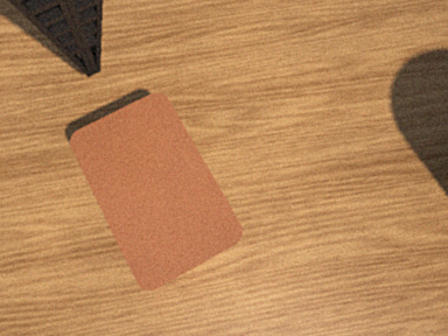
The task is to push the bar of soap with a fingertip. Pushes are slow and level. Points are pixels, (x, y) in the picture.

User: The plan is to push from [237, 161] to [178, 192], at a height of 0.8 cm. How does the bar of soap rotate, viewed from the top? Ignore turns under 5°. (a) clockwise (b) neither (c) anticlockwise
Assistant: a
